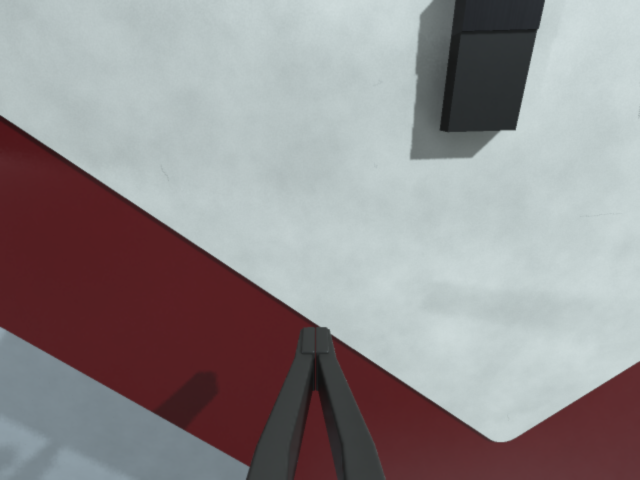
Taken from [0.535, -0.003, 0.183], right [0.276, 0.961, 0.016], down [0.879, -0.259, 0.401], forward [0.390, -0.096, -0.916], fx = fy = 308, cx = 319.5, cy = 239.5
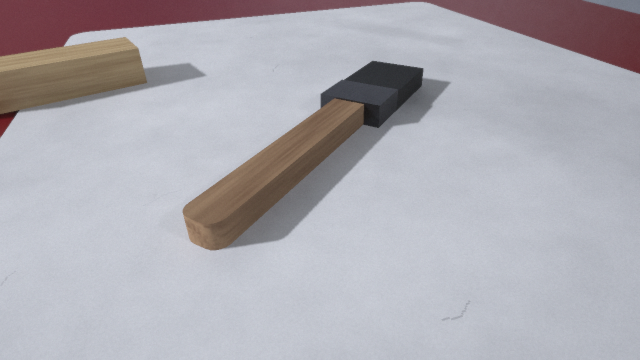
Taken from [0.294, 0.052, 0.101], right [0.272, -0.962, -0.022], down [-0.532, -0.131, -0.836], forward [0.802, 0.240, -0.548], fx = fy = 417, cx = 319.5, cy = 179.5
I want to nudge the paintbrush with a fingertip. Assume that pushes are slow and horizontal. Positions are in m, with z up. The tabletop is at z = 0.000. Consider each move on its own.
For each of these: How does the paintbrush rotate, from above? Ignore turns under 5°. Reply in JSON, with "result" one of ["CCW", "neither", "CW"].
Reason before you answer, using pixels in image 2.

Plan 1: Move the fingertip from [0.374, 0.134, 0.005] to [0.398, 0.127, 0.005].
Center of mass: [342, 116]
Path: [151, 264] to [206, 221]
Looking along the push, its line passes 0.001 m left of the center of mass.
That leaves almost no lever to turn it.
Answer: {"result": "neither"}

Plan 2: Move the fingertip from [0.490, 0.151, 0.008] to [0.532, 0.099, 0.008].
Center of mass: [342, 116]
Path: [247, 108] to [354, 89]
Looking along the push, its line passes 0.029 m left of the center of mass.
Pushing on the left turns it clockwise.
Answer: {"result": "CW"}

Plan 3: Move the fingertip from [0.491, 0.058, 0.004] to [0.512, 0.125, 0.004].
Center of mass: [342, 116]
Path: [419, 131] to [305, 103]
Looking along the push, its line passes 0.008 m right of the center of mass.
Pushing on the right turns it counterclockwise.
Answer: {"result": "CCW"}

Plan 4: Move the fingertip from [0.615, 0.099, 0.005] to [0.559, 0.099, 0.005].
Center of mass: [342, 116]
Path: [377, 54] to [364, 79]
Looking along the push, its line passes 0.001 m left of the center of mass.
That leaves almost no lever to turn it.
Answer: {"result": "neither"}

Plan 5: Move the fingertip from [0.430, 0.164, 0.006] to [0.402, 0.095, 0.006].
Center of mass: [342, 116]
Path: [167, 162] to [290, 226]
Looking along the push, its line passes 0.085 m right of the center of mass.
Pushing on the right turns it counterclockwise.
Answer: {"result": "CCW"}
